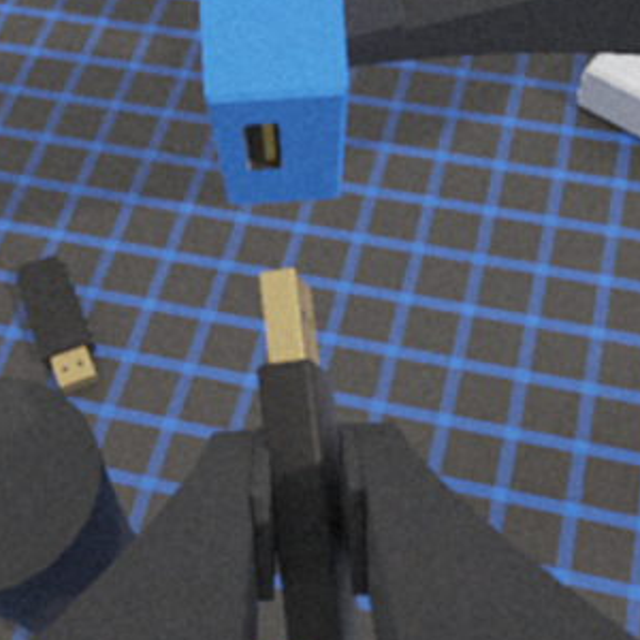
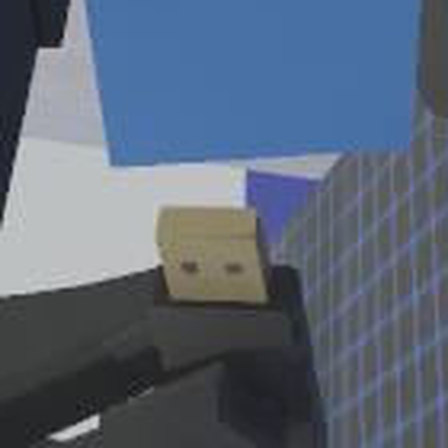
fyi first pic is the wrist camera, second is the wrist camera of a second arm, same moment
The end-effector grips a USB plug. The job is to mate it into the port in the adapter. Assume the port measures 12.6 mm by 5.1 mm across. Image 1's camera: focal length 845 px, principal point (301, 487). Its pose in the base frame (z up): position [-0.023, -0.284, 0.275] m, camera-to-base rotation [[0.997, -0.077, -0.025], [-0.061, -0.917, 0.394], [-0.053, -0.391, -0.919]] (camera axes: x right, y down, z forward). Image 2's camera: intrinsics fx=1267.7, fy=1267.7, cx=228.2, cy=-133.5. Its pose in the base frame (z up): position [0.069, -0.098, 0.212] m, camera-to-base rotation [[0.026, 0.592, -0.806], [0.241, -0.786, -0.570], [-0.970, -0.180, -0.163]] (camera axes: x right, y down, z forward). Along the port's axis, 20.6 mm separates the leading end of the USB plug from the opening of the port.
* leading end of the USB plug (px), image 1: (286, 280)
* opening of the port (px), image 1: (263, 148)
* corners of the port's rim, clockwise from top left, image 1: (241, 124), (279, 122), (282, 168), (248, 171)
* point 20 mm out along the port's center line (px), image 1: (271, 286)
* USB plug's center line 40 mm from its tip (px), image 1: (320, 581)
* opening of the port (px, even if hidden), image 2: (229, 81)
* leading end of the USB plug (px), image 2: (207, 220)
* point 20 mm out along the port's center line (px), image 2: (237, 200)
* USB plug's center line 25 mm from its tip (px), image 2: (237, 351)
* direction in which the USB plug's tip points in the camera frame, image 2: [-0.14, -0.82, -0.56]
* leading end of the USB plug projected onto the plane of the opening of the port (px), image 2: (196, 98)
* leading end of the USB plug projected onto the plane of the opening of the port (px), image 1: (277, 133)
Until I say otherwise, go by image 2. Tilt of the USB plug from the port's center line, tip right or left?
left
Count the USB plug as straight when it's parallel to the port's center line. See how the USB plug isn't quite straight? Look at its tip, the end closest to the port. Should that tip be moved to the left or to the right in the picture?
Right
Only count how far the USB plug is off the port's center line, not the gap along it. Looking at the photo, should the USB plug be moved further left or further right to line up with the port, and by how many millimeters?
Further right, 3.7 mm
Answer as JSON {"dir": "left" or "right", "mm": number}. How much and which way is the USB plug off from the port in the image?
{"dir": "left", "mm": 3.7}
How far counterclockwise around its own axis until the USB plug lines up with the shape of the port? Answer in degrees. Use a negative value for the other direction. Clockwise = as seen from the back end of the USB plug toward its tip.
-10.5
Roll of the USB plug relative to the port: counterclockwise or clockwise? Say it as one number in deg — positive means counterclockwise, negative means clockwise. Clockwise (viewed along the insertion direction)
10.5
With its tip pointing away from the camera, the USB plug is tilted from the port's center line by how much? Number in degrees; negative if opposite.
3.1
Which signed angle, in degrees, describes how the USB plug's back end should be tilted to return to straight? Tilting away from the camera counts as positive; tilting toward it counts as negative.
+3.1°
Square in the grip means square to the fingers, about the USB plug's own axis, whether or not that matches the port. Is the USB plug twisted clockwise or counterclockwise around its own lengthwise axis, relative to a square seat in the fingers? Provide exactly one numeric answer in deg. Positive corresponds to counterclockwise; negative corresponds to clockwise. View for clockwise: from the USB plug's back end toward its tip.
10.4
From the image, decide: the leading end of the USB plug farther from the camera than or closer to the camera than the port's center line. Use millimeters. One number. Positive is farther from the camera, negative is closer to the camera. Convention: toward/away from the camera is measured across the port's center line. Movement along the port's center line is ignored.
-2.0
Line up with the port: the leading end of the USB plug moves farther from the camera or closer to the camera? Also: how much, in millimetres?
farther, 2.0 mm
